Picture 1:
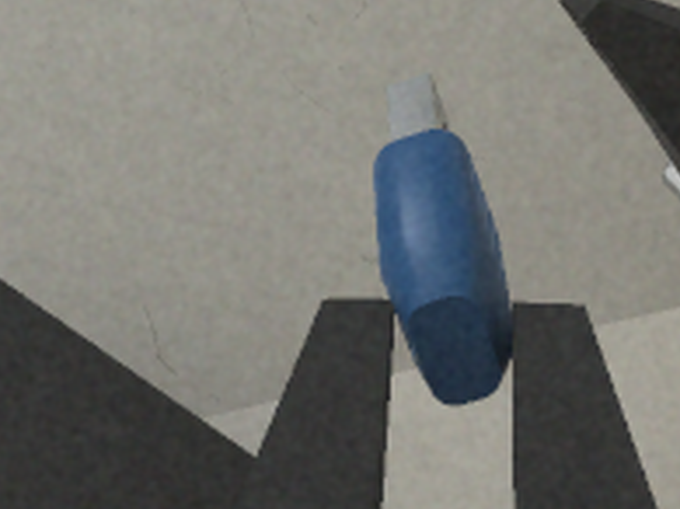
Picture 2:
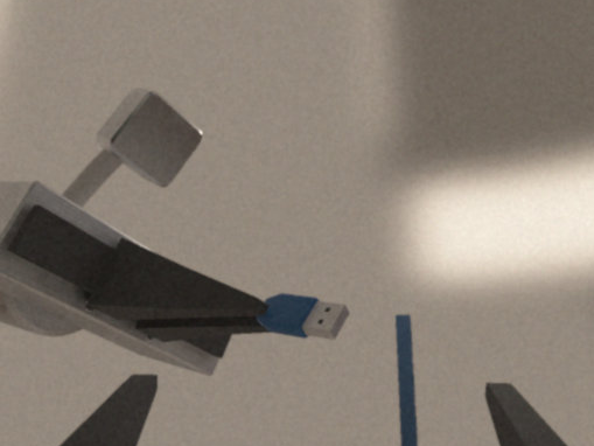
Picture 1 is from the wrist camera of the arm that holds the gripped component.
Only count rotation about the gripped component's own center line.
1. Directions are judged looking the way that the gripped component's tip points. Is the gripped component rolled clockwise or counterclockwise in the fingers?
counterclockwise
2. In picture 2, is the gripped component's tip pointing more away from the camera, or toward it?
toward
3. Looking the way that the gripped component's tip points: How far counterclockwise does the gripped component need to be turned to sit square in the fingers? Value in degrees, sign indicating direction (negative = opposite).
-19
